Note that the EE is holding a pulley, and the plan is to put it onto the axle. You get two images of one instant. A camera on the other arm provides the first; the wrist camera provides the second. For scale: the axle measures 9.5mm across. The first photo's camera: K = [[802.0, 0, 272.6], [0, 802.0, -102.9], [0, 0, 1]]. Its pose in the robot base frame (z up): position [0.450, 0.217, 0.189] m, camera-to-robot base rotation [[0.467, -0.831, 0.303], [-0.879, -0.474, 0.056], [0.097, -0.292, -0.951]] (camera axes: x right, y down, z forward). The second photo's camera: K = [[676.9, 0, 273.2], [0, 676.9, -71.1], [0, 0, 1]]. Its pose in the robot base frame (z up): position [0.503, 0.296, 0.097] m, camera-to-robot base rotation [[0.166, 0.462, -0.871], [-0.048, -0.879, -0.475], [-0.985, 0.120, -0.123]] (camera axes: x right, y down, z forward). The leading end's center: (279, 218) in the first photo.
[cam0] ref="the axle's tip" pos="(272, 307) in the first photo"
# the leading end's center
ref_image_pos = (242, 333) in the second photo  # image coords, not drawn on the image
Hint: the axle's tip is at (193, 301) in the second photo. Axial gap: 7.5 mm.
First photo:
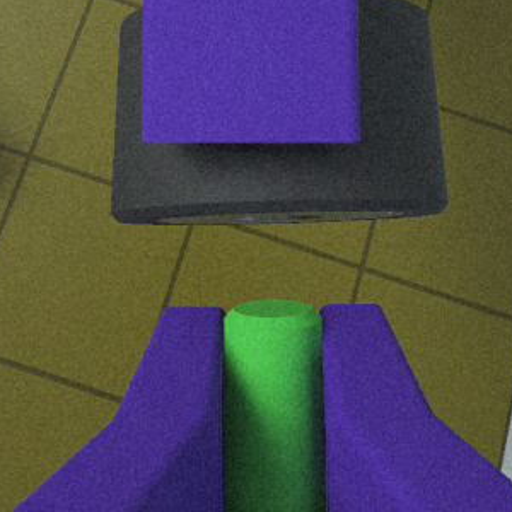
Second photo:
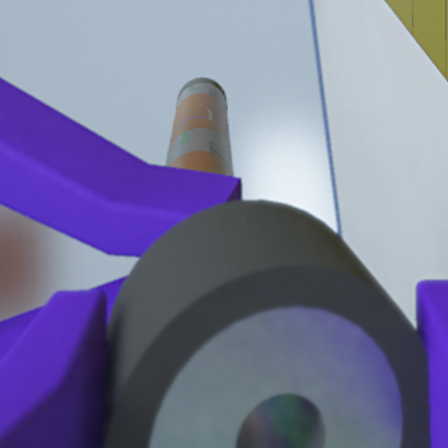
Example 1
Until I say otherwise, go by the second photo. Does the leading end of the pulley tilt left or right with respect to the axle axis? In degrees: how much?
left, 9 deg
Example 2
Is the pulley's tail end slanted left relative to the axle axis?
no
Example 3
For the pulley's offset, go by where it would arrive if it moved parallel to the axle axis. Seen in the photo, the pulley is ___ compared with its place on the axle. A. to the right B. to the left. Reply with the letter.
A
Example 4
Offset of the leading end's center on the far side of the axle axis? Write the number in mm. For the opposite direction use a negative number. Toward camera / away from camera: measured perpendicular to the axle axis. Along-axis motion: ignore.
0.8
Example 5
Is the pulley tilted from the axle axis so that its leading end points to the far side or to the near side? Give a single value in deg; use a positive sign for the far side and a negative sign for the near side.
1
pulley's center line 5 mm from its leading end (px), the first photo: (278, 170)
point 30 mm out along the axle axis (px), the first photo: (269, 3)
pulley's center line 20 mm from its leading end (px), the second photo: (279, 436)
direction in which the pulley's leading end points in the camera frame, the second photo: [-0.24, 0.03, 0.97]
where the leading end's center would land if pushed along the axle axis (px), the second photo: (239, 303)
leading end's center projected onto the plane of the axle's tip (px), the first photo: (280, 293)
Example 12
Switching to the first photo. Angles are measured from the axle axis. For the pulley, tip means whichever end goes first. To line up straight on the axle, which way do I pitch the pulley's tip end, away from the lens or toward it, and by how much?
Away from the lens, 9°
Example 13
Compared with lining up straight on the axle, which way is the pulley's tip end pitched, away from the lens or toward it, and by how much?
Toward the lens, 9°
